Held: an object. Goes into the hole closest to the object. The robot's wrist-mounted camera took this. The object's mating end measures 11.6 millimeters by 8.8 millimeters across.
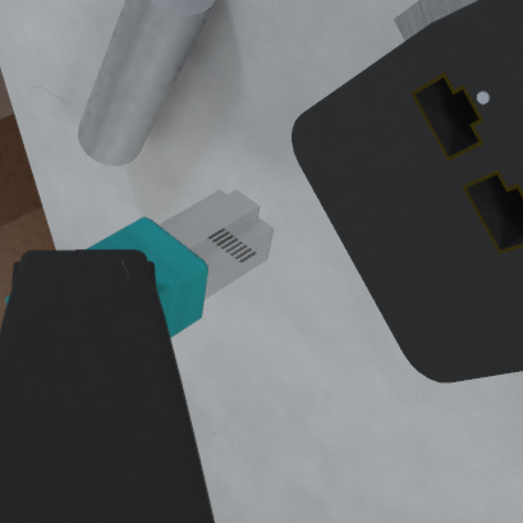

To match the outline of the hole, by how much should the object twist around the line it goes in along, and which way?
Clockwise, 36°.
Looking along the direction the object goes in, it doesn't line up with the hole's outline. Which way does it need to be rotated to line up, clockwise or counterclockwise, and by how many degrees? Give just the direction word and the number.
clockwise 36
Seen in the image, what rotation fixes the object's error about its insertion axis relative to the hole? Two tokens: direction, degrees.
clockwise 36
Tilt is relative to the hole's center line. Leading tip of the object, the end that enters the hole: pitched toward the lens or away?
Away
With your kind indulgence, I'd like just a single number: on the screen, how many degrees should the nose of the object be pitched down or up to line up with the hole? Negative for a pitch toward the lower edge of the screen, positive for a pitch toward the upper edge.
-2°
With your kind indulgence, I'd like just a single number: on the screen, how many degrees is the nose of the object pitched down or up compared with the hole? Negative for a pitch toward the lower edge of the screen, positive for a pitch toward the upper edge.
+2°
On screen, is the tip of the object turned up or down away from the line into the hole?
up
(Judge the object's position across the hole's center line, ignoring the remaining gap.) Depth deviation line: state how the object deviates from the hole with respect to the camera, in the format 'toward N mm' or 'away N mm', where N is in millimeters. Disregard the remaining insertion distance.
away 5.9 mm
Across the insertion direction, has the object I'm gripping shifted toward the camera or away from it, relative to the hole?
It has shifted away from the camera.
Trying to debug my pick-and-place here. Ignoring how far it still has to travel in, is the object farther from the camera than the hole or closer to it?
Farther
